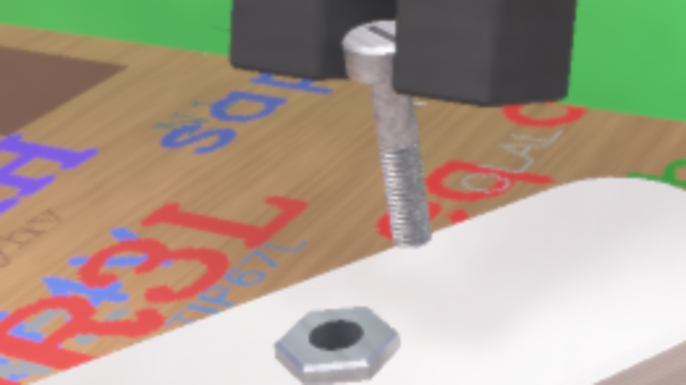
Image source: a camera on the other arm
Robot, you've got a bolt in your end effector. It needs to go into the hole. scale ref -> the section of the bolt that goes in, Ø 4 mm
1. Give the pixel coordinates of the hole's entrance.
(336, 335)
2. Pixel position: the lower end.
(412, 240)
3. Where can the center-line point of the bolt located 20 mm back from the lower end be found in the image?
(385, 49)
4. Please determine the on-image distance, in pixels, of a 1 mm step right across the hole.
10.8
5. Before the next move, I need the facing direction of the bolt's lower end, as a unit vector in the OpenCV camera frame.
[0.08, 0.85, 0.52]
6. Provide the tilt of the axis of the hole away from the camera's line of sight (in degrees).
58°
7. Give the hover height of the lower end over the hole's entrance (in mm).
3.6 mm
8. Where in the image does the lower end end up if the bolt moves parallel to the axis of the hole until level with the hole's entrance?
(416, 271)
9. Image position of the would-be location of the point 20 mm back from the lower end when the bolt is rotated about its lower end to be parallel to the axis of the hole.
(393, 49)
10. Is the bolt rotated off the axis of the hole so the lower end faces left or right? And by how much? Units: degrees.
right, 2°
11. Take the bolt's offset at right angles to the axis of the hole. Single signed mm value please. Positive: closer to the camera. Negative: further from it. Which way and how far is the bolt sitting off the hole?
-10.0
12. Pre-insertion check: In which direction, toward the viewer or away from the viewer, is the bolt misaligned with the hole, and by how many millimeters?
Away from the viewer, 10.0 mm
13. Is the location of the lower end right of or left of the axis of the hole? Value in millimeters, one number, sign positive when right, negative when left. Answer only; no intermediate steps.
8.4
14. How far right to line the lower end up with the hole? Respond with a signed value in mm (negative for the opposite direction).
-8.4
